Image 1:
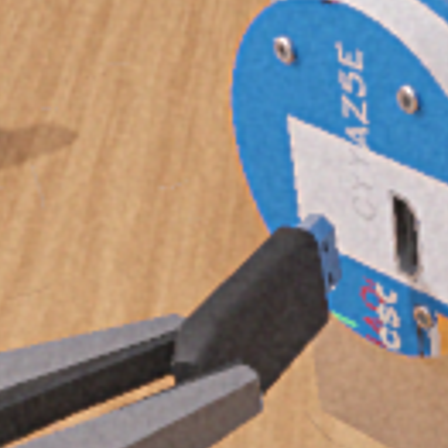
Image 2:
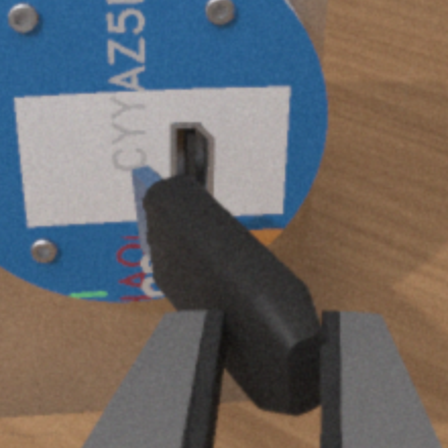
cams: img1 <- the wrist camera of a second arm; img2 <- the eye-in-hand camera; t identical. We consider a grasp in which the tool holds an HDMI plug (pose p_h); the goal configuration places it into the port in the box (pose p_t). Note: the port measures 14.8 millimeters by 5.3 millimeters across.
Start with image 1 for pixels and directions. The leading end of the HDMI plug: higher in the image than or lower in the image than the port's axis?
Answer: Higher
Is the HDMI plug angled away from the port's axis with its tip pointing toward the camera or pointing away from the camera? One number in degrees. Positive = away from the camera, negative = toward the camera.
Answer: 18
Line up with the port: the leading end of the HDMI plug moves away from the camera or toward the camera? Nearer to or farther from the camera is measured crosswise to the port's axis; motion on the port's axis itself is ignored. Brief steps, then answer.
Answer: Image 1: tip at [327, 250], port at [406, 238]
Image 2: tip at [148, 205], port at [192, 167]
Let g be the gap along the axis, d the offset away from image 1's camera, and s the offset downward in image 1
s ≈ -4.7 mm
In image 1 it looks 12.9 mm out along the axis: 0.81 g + 0.59 d + 0.01 s = 12.9
In image 2 it looks -7.6 mm across the axis (right is positive): -0.87 d + 0.49 s = -7.6
Solving: g = 11.5 mm, d = 6.1 mm
Final answer: Toward
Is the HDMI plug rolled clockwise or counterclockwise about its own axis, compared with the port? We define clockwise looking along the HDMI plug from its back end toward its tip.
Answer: Counterclockwise
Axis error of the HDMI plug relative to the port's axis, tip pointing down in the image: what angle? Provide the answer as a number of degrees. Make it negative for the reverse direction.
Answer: -12
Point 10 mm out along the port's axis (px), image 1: [364, 261]
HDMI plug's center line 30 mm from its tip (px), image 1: [243, 339]
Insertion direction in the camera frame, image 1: [0.64, -0.47, 0.60]
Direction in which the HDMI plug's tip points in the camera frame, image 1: [0.33, -0.56, 0.76]
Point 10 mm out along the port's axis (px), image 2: [197, 197]
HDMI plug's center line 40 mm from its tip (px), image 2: [279, 346]
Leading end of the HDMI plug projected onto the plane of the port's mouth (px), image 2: [145, 170]
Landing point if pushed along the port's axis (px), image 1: [375, 223]
